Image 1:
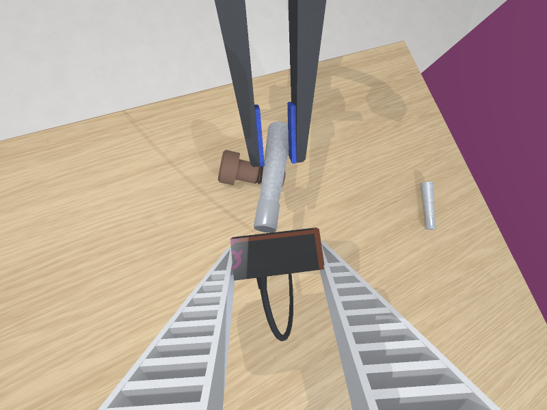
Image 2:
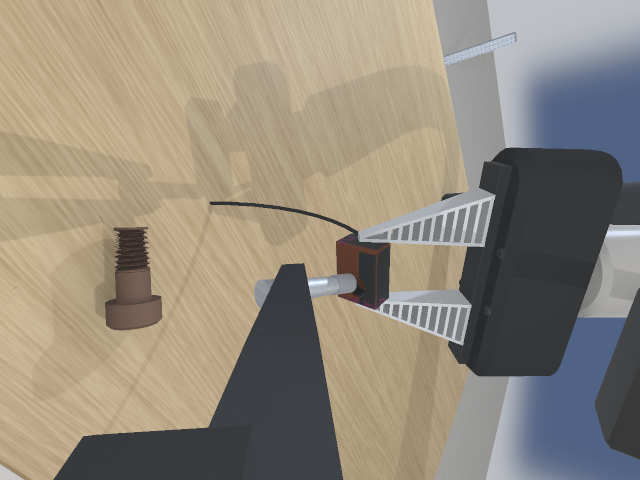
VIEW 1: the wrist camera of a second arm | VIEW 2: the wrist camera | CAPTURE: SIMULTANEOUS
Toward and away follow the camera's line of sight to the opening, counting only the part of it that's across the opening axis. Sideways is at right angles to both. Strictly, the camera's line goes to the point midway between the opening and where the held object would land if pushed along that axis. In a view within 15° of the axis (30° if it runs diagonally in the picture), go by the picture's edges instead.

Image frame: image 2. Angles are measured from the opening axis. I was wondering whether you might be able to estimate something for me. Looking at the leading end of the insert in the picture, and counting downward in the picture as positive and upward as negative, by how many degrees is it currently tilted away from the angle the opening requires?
+20°
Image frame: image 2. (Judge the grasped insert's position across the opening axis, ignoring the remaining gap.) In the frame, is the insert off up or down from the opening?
up
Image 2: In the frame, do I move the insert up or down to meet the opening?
down
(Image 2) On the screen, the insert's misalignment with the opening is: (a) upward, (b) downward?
(a) upward
